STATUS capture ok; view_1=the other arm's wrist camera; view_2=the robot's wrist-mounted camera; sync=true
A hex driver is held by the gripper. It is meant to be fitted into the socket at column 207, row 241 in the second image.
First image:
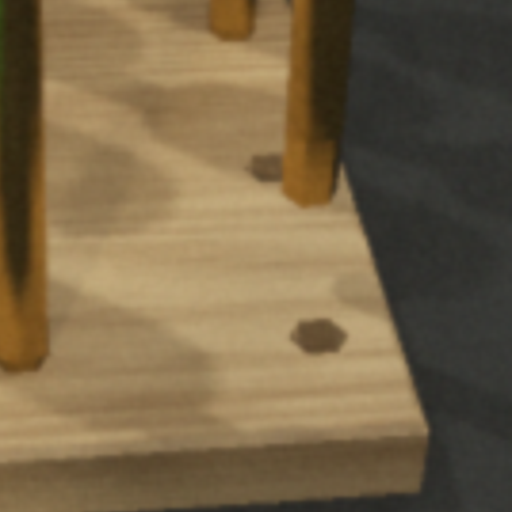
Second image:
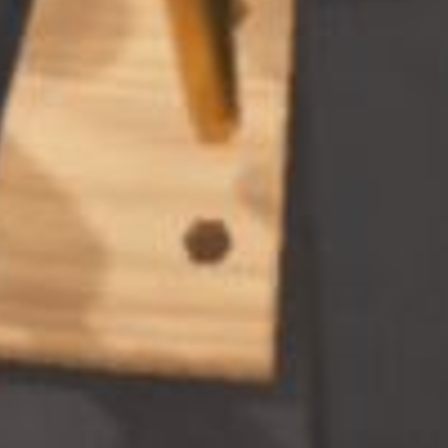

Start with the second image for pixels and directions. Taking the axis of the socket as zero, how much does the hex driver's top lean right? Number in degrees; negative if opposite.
-1

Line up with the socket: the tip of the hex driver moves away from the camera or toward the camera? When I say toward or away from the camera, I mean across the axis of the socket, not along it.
toward

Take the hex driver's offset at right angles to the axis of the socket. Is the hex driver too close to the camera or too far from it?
Too far

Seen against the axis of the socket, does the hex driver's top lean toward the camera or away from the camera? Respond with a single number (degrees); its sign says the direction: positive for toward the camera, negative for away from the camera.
2
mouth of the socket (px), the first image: x=318, y=336
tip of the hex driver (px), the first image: x=309, y=194
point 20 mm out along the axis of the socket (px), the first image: x=332, y=197
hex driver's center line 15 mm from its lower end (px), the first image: x=317, y=88
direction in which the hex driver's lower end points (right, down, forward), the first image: [0.02, 0.71, 0.71]
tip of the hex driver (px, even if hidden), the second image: x=215, y=124
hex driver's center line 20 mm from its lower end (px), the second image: x=208, y=71
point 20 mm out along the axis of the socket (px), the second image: x=203, y=201
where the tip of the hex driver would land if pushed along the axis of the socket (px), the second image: x=217, y=151
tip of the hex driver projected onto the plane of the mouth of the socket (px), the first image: x=302, y=269
